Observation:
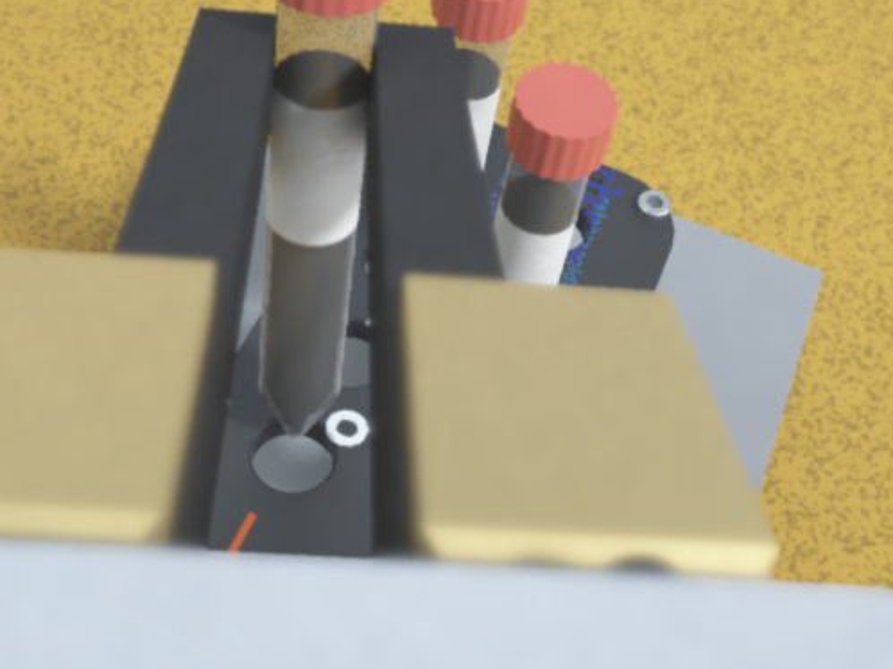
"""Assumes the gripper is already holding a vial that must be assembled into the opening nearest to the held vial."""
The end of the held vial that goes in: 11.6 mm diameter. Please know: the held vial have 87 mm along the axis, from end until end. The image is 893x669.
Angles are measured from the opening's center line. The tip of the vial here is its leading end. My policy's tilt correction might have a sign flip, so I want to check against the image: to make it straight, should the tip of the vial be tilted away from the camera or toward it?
The tip should be tilted away from the camera.

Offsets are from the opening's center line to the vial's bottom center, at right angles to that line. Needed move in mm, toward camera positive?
3 mm
